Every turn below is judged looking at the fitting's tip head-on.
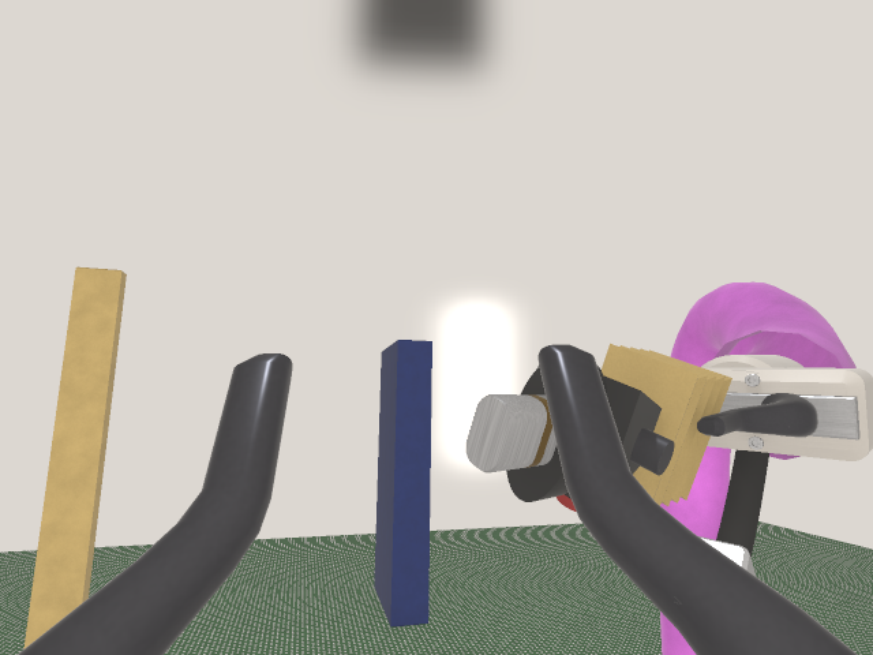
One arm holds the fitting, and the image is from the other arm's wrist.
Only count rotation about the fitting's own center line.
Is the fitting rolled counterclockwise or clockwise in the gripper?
clockwise

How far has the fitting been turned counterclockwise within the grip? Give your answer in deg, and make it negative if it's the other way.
-20
